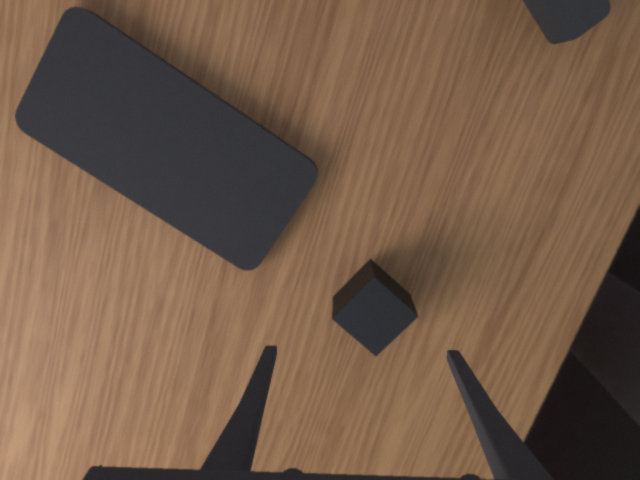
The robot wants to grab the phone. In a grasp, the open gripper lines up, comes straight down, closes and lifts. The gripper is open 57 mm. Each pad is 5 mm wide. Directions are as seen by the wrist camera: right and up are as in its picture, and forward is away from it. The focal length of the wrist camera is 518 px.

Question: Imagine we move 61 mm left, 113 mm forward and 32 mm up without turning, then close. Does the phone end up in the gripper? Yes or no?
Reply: No
